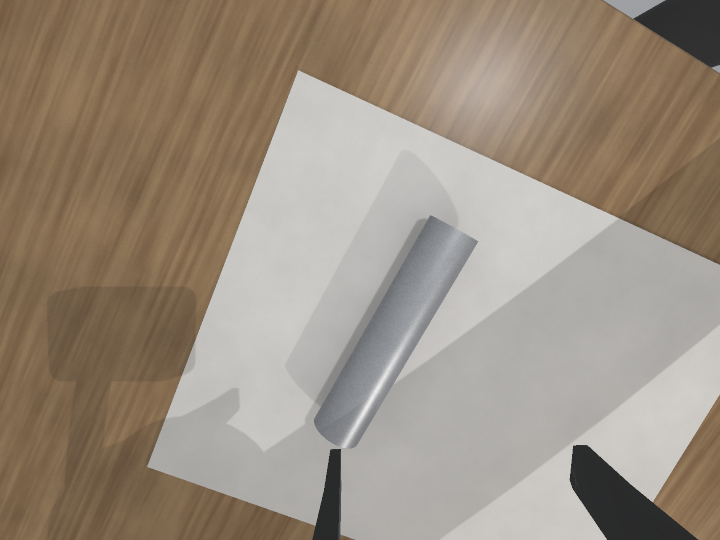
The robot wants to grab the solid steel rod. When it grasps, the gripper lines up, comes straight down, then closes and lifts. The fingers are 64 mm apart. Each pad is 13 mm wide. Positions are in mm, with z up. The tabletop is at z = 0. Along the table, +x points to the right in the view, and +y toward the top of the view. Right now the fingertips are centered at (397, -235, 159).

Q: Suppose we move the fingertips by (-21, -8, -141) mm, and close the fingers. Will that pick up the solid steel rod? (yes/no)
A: no

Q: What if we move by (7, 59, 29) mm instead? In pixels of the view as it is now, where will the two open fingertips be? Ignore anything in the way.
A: (373, 279) and (712, 277)
